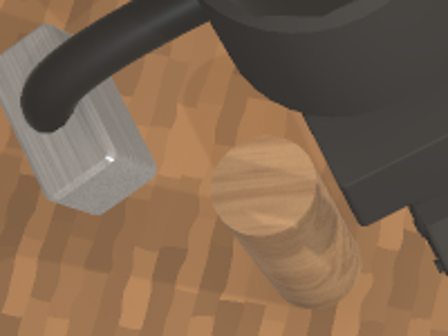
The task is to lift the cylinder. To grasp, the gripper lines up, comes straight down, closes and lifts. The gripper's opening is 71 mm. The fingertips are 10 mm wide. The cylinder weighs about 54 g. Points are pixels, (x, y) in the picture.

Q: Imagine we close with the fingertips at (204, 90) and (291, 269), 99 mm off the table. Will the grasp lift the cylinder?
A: No
